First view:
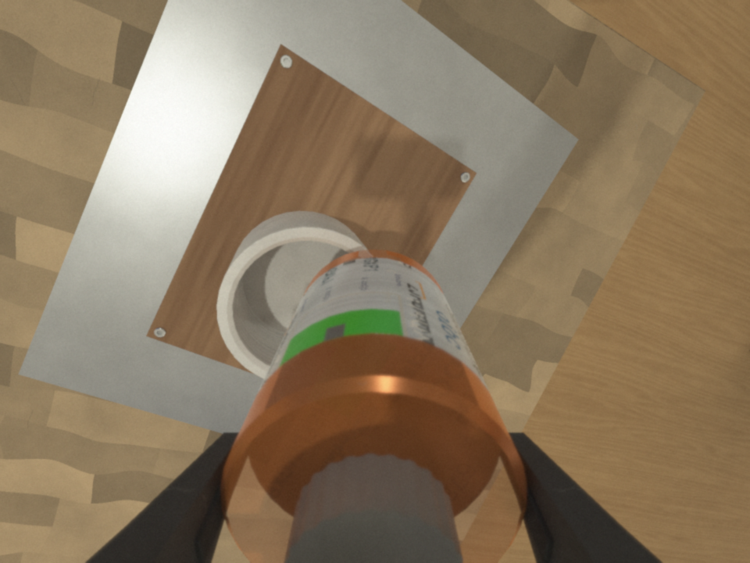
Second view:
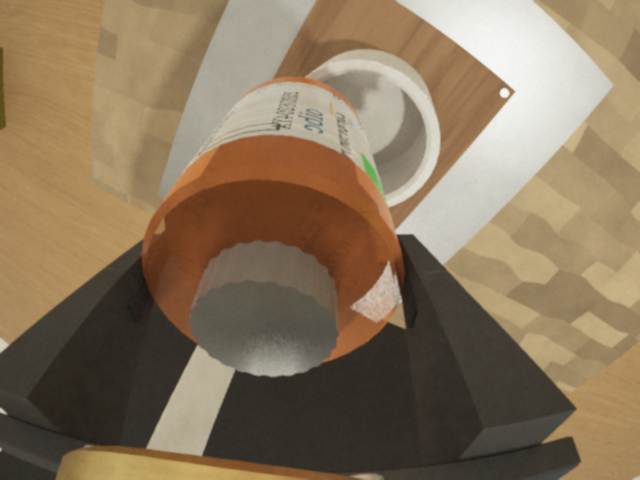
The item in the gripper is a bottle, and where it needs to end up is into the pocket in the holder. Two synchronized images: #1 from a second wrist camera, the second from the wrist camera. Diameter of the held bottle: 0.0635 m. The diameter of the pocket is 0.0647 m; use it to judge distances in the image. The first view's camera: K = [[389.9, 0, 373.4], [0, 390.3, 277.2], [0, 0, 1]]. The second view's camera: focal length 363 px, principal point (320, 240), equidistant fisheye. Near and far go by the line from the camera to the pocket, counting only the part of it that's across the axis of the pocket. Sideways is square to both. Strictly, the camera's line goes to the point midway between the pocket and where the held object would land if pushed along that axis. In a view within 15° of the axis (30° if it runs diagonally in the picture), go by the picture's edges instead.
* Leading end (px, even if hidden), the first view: (373, 319)
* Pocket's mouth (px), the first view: (307, 312)
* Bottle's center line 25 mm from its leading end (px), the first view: (373, 347)
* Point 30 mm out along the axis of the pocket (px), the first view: (312, 343)
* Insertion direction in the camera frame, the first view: [-0.21, -0.31, 0.93]
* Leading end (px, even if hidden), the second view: (293, 144)
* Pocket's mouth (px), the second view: (357, 141)
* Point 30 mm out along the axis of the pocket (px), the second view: (348, 167)
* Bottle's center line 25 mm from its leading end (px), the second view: (289, 167)
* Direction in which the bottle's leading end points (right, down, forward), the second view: [0.00, -0.59, 0.81]
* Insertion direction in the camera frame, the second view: [0.21, -0.58, 0.78]
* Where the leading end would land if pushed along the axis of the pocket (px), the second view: (300, 135)
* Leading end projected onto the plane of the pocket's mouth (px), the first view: (368, 308)

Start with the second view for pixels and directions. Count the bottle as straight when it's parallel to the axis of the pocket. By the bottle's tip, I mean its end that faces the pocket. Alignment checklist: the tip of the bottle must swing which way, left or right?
right

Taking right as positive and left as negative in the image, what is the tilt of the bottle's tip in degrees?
-10.6°

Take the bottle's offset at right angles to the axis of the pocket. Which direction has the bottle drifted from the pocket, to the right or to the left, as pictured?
It has drifted to the left.

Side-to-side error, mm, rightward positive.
-25.0 mm

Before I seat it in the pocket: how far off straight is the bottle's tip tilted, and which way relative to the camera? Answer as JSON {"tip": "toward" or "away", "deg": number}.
{"tip": "away", "deg": 5.8}

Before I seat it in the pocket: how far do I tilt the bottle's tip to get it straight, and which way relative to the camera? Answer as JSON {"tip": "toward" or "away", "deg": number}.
{"tip": "toward", "deg": 5.8}

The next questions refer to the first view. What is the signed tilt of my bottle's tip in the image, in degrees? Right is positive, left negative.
11.8°

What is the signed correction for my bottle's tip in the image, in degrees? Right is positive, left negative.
-11.8°
